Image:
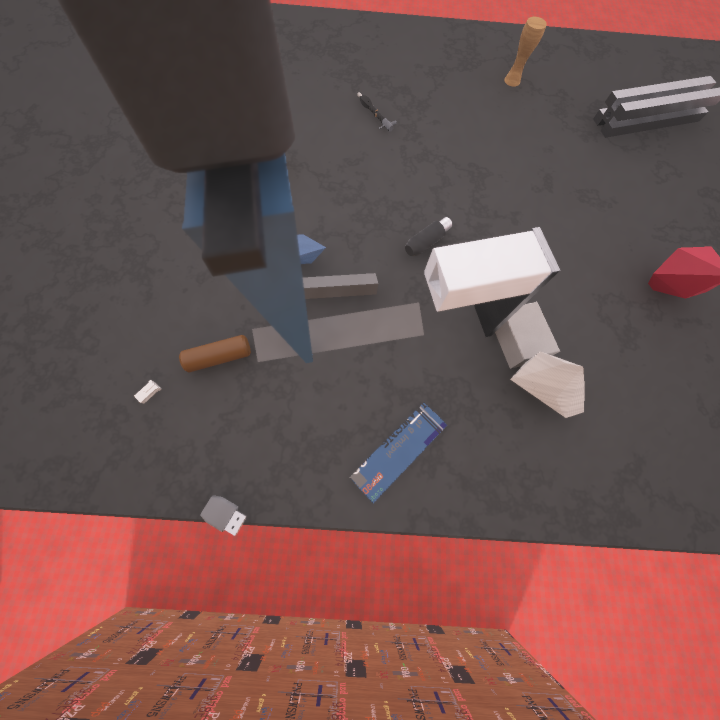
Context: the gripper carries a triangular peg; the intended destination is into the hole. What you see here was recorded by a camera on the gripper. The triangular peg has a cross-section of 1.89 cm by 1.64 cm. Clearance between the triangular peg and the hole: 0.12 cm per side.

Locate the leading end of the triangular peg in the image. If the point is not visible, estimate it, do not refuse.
(419, 319)
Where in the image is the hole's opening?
(435, 281)
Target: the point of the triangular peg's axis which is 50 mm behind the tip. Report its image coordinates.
(335, 333)
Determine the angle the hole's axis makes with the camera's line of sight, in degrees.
69 degrees
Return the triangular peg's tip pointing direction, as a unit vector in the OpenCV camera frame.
[0.99, -0.16, 0.03]
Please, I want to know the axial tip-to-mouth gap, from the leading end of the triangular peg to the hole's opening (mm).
19 mm
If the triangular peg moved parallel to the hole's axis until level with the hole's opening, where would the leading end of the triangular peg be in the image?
(450, 313)
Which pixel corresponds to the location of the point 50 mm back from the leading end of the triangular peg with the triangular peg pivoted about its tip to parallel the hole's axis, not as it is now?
(336, 336)
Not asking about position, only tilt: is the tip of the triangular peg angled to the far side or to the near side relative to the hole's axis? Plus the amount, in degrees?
Near side, 5 degrees
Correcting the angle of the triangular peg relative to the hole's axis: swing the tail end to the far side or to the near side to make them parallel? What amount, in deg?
Near side, 5 degrees
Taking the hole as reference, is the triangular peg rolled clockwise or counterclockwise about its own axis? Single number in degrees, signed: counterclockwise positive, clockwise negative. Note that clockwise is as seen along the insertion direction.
10
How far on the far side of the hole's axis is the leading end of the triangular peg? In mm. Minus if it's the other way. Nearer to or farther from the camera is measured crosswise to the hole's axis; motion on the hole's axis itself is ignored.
-16
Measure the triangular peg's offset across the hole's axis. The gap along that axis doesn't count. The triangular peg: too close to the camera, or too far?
Too close
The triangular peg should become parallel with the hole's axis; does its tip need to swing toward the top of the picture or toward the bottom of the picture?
Up
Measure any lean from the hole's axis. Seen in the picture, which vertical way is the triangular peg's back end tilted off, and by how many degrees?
Up, 2°
